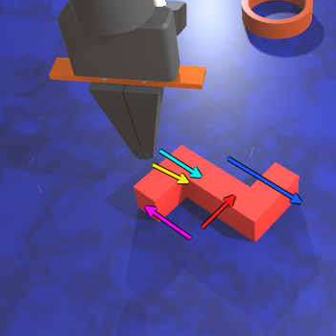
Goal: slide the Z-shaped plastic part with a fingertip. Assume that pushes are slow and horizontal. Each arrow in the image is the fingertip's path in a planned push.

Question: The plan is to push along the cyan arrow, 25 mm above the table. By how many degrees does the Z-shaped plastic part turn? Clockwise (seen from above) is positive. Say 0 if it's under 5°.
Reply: 0
